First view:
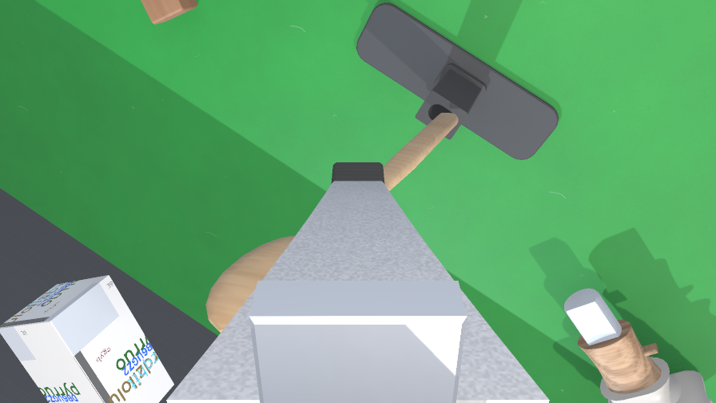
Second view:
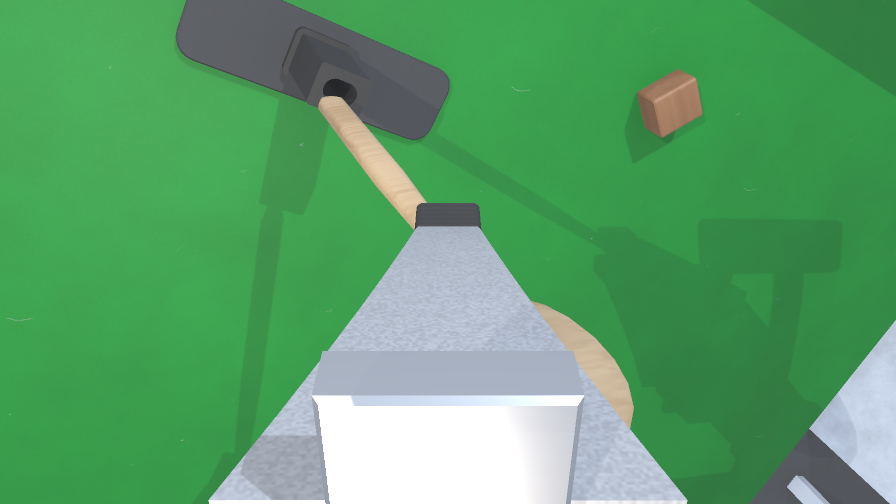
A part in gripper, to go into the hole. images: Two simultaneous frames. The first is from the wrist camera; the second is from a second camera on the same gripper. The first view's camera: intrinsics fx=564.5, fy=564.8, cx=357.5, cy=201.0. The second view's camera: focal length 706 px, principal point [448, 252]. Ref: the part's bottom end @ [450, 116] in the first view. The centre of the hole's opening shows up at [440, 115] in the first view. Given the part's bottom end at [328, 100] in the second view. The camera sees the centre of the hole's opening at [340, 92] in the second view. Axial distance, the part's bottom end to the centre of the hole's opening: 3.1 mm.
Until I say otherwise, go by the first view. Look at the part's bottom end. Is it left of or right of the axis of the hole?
Right
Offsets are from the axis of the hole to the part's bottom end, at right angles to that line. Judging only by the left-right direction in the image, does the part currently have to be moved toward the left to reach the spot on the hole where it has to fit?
Yes
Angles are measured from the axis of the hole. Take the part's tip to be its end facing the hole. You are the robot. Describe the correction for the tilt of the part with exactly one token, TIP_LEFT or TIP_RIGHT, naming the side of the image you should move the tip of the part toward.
TIP_LEFT
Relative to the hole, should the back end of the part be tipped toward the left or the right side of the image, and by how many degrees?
Toward the right side, 4.4 degrees
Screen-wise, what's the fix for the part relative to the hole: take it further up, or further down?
Take it further down on the screen.
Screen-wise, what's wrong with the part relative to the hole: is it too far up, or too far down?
It's too far up on the screen.
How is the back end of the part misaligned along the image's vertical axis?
Tilted up
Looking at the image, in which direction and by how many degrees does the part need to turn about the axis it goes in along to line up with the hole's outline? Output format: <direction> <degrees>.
clockwise 27.1
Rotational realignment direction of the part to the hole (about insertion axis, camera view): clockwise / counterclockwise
clockwise
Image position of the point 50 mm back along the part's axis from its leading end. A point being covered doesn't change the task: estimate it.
[410, 155]
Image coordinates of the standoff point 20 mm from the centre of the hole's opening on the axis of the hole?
[429, 131]
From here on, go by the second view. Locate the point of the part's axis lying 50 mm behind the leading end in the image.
[380, 166]
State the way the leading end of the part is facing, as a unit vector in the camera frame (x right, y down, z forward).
[-0.41, -0.52, 0.75]
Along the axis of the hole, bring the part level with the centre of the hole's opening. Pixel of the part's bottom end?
[326, 97]
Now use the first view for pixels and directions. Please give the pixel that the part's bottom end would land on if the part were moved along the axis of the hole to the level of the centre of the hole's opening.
[452, 114]
